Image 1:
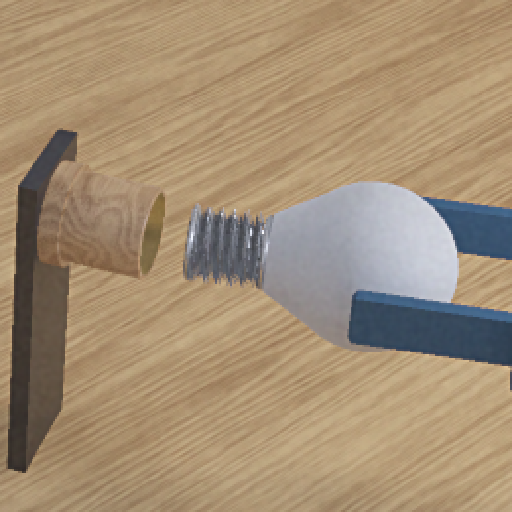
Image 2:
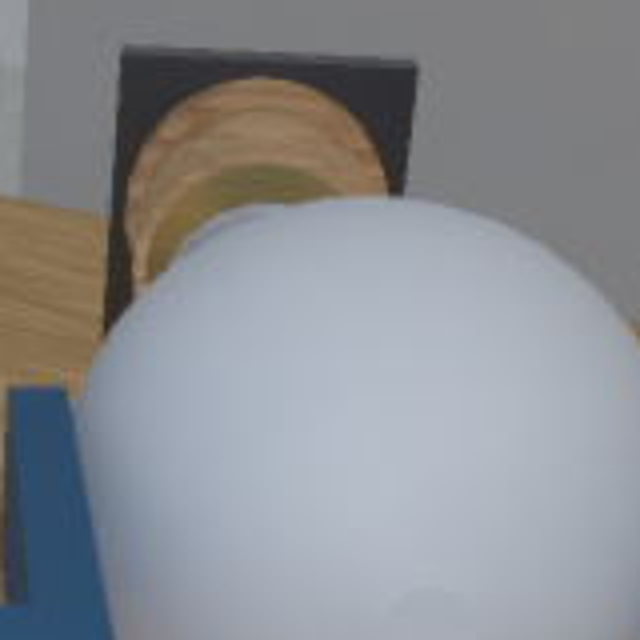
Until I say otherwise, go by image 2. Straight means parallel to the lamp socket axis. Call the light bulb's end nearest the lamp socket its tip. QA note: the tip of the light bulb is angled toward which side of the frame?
Left
